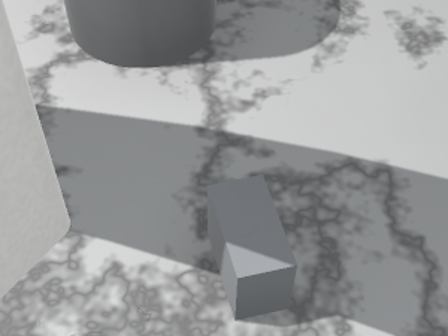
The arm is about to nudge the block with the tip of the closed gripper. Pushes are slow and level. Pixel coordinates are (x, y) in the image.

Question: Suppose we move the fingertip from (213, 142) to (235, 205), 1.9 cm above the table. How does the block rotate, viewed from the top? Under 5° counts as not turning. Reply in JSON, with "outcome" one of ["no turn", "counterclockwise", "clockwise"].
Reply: {"outcome": "no turn"}

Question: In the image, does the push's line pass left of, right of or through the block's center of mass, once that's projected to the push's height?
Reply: Through it

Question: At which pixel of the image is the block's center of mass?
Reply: (248, 248)

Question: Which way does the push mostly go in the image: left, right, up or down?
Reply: down
